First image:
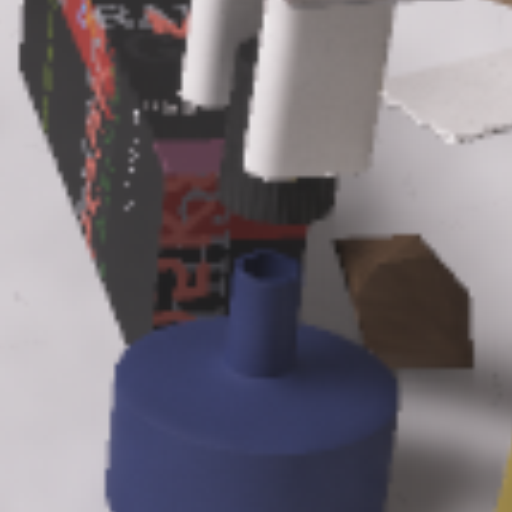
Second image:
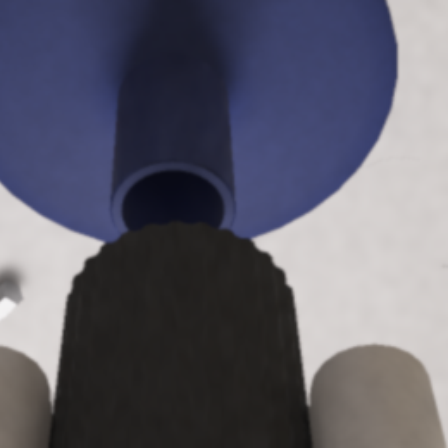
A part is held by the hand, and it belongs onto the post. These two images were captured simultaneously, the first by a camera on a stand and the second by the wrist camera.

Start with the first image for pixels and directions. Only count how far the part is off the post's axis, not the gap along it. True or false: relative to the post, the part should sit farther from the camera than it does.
True
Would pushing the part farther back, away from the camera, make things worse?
No
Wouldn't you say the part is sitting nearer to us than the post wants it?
Yes
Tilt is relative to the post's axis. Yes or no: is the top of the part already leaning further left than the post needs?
no
